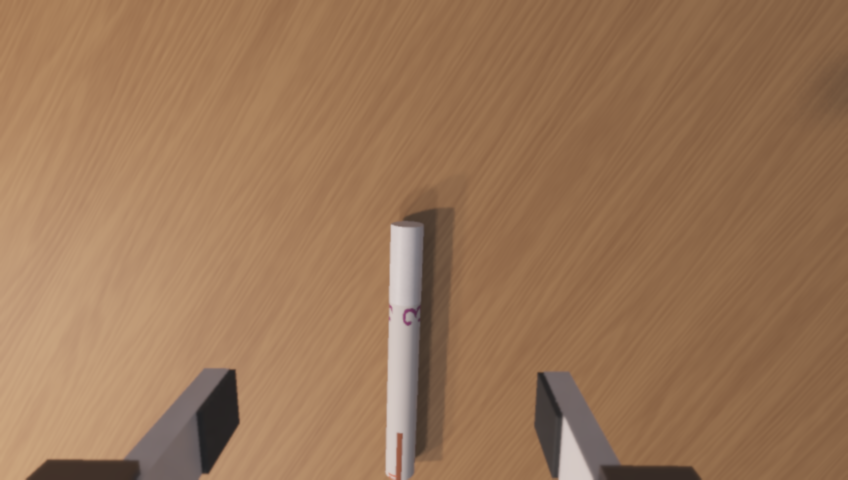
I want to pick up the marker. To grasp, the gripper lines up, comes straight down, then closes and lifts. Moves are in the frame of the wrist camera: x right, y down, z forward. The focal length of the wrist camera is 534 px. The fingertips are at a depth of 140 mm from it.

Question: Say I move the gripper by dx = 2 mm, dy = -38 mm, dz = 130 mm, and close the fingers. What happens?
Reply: It's held firmly, and lifts cleanly.
